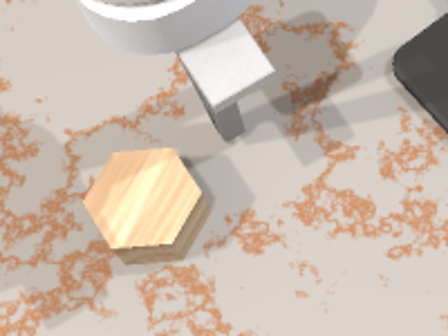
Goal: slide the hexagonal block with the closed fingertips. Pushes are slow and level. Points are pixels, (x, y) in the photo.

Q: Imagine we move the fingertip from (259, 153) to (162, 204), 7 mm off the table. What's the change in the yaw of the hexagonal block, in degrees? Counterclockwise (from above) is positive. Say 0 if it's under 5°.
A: 0

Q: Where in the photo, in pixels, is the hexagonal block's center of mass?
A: (148, 206)

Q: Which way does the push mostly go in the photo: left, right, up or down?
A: left
